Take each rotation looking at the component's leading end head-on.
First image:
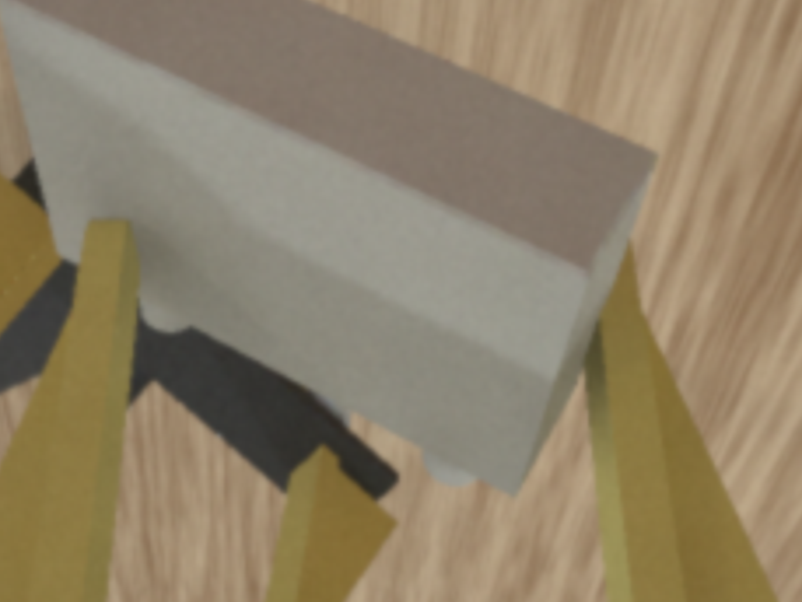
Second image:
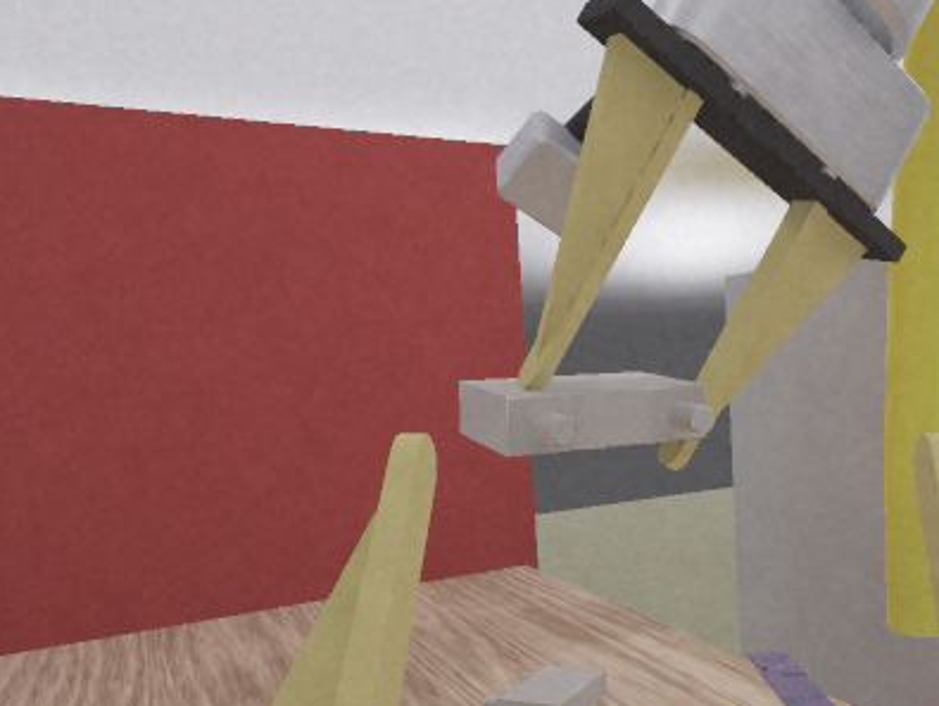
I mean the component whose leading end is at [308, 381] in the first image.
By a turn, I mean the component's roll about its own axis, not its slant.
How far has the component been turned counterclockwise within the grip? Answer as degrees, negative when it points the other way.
29.9
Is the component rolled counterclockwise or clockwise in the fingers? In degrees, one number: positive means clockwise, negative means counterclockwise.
-29.9
